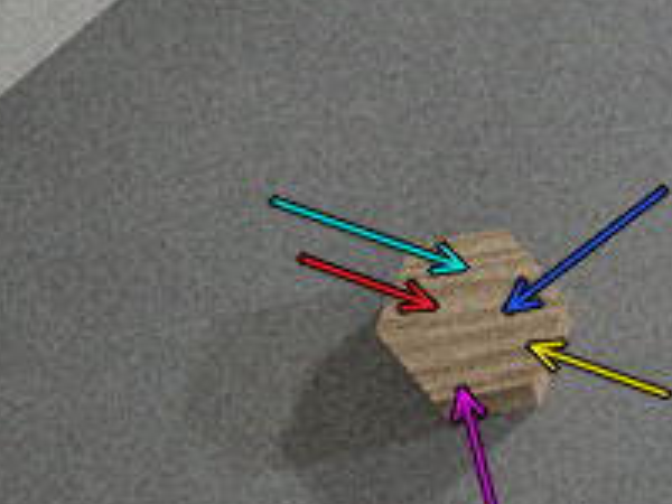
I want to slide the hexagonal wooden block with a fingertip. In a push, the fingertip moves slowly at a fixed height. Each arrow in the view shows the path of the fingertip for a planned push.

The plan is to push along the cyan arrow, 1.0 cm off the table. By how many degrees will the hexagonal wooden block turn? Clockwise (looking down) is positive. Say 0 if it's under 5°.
25

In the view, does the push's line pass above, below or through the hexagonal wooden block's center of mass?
Above it

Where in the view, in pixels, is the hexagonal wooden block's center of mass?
(477, 326)

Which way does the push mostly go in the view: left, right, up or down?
right
